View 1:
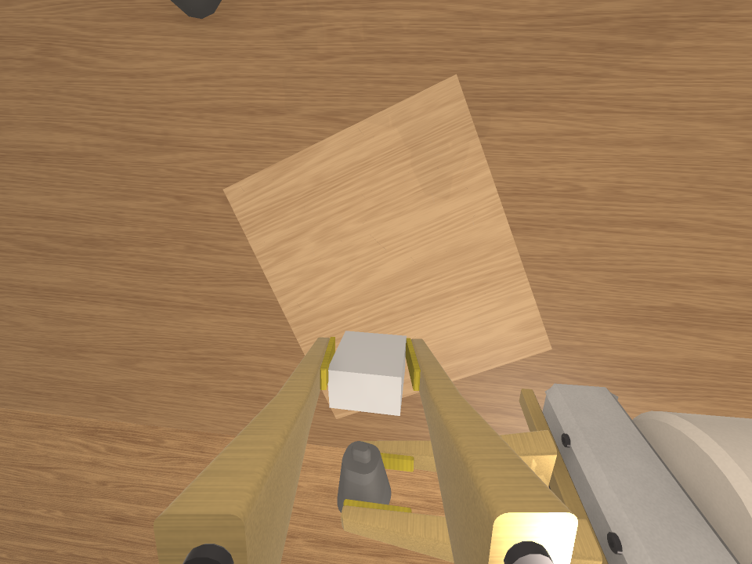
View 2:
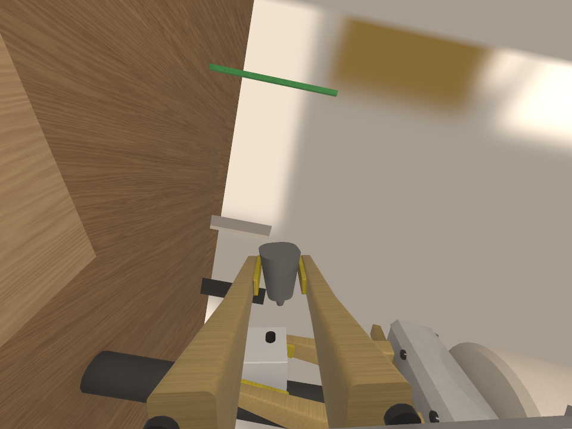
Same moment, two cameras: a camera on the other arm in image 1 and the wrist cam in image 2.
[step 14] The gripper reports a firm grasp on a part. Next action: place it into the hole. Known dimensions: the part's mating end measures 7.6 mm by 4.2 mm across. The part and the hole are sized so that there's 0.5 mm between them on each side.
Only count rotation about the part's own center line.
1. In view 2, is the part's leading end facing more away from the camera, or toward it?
Away
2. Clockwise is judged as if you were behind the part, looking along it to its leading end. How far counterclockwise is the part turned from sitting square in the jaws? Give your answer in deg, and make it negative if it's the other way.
11
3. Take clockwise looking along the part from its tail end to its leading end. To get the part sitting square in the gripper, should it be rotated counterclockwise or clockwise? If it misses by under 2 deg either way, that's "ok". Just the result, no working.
Clockwise
